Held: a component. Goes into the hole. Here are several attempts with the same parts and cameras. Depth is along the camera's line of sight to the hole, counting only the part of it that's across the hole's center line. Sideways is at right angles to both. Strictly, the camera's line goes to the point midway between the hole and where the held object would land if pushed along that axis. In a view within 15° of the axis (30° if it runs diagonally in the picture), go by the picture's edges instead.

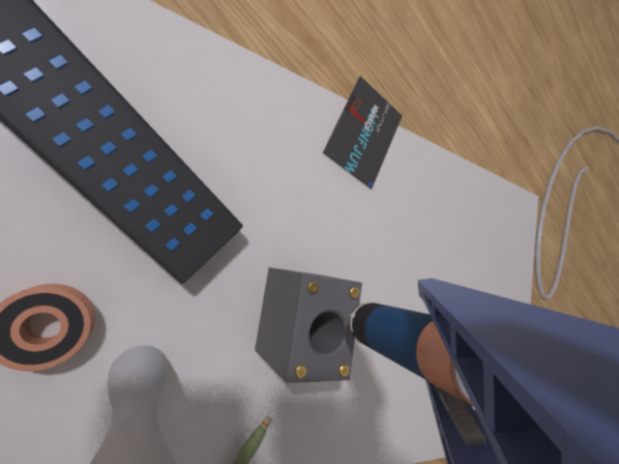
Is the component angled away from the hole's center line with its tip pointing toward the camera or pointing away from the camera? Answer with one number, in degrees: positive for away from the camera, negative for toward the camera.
15.8
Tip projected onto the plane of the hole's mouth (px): [344, 314]
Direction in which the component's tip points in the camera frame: [-0.22, 0.14, 0.96]

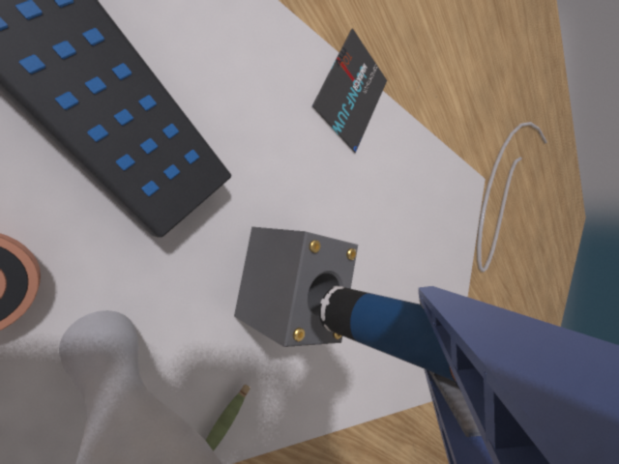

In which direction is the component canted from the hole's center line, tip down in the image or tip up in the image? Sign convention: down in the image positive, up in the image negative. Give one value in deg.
1.9

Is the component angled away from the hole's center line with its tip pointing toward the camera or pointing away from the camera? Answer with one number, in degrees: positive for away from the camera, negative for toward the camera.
1.3
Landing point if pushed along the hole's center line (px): [315, 301]
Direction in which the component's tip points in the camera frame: [-0.63, -0.02, 0.77]

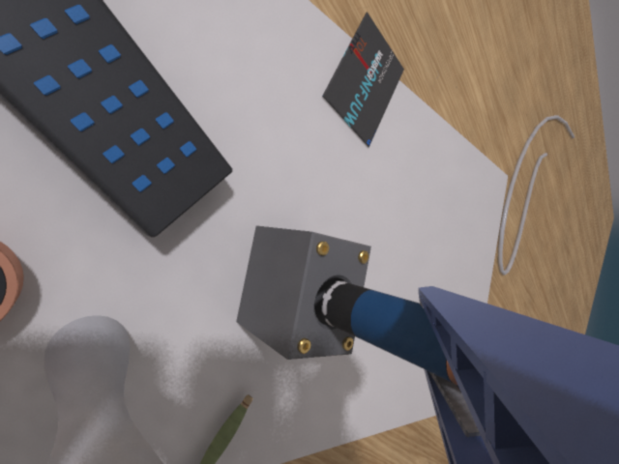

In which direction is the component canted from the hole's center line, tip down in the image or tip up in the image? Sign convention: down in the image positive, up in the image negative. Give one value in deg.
0.0

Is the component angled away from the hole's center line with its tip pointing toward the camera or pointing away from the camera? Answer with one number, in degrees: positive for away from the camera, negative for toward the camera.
0.1
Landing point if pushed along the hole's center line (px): [336, 302]
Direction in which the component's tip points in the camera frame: [-0.60, -0.07, 0.79]

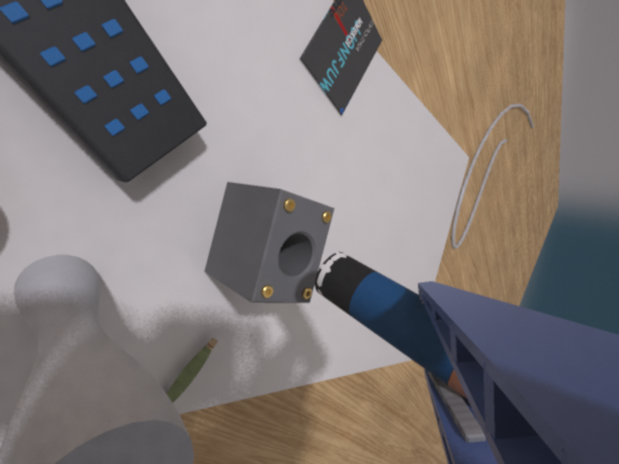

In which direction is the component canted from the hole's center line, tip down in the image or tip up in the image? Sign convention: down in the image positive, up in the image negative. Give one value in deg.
-9.4

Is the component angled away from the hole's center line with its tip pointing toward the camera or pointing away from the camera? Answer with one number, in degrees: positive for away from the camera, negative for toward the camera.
-7.9
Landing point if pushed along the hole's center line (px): [291, 257]
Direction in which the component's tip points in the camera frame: [-0.69, -0.37, 0.62]

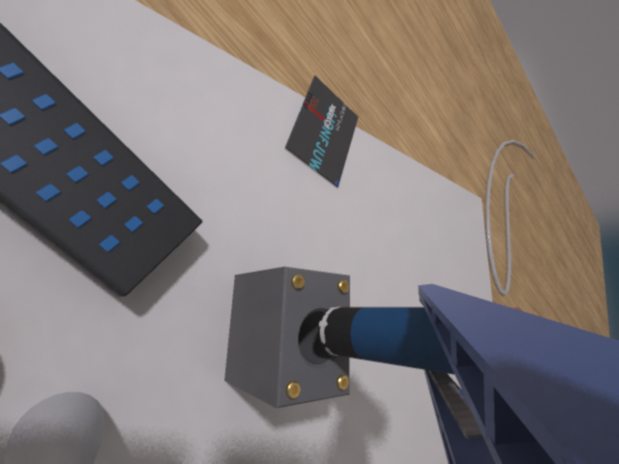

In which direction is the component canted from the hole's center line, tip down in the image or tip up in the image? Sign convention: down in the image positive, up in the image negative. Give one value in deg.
1.4

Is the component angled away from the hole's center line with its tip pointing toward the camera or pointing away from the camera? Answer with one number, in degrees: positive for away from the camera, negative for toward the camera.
-3.4
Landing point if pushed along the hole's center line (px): [332, 330]
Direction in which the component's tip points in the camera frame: [-0.65, 0.19, 0.73]

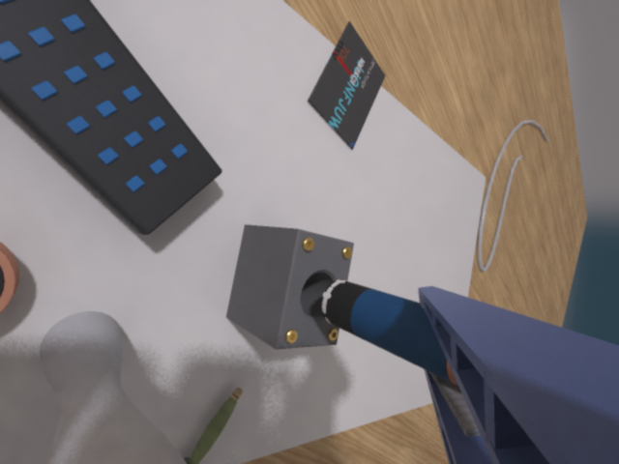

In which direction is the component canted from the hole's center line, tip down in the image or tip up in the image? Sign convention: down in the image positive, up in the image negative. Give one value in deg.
-2.0

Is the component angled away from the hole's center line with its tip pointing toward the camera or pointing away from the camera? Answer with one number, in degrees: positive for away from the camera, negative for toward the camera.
1.4
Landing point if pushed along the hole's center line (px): [320, 296]
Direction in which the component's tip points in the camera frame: [-0.61, -0.08, 0.79]

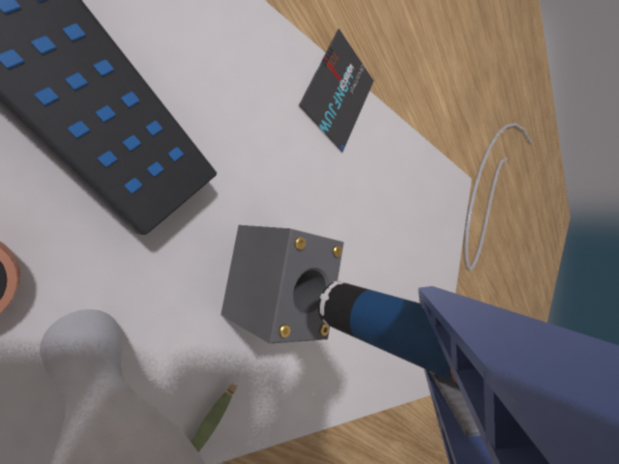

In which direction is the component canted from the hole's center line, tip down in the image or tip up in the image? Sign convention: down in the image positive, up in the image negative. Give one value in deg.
-1.4

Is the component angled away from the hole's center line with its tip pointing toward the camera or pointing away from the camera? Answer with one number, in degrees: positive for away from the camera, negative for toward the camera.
0.6
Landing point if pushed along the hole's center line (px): [306, 294]
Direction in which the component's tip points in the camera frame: [-0.64, -0.07, 0.76]

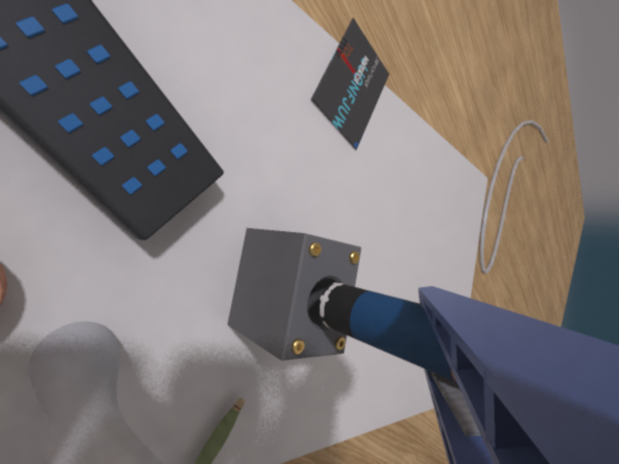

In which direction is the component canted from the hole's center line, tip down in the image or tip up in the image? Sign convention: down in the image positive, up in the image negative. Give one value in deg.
0.0

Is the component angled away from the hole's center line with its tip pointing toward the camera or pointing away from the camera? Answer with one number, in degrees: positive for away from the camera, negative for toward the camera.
0.0
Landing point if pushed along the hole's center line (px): [327, 302]
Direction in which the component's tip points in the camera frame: [-0.65, -0.05, 0.76]
